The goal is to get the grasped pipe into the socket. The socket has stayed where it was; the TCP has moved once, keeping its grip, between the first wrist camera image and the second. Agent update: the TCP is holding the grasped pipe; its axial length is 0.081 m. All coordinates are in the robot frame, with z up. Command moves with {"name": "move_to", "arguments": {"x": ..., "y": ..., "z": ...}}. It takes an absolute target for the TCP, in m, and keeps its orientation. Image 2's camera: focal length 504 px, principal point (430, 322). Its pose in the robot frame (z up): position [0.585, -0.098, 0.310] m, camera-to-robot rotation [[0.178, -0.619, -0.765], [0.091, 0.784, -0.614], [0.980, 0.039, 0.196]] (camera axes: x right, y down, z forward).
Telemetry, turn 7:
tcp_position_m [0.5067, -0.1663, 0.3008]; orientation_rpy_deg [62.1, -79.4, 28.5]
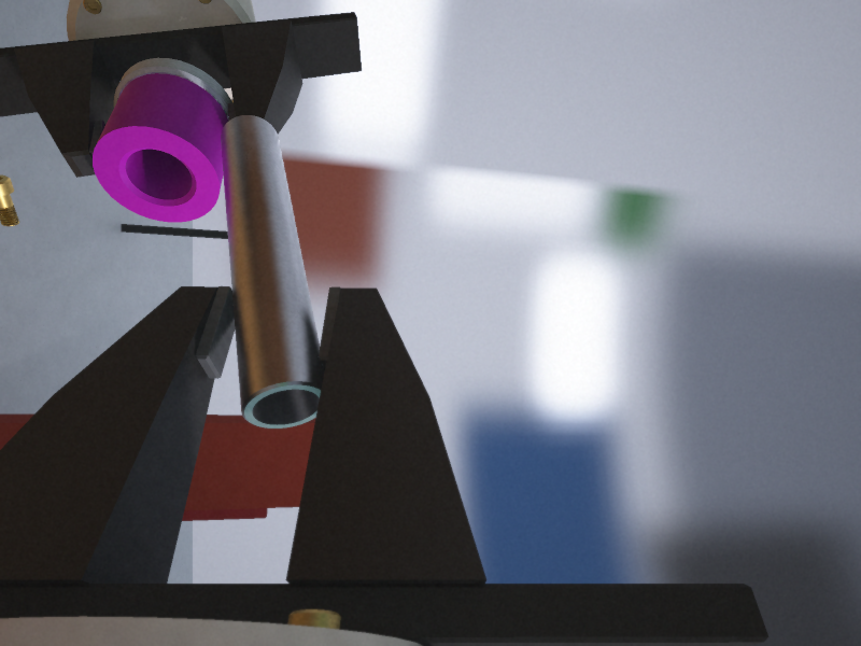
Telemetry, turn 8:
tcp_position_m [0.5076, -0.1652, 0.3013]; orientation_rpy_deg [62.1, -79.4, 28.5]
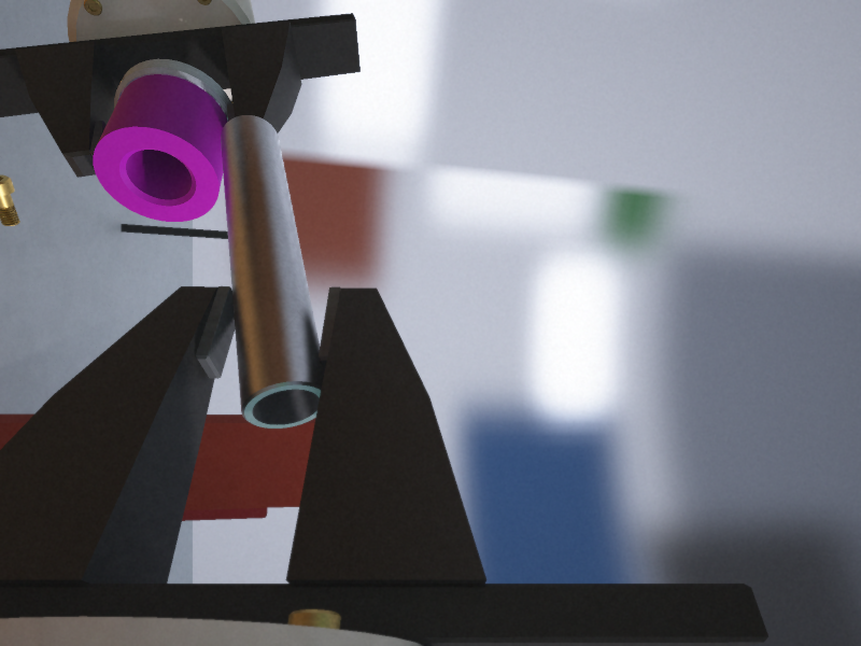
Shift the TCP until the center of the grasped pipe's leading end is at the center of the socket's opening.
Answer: {"name": "move_to", "arguments": {"x": 0.4907, "y": -0.1682, "z": 0.2749}}
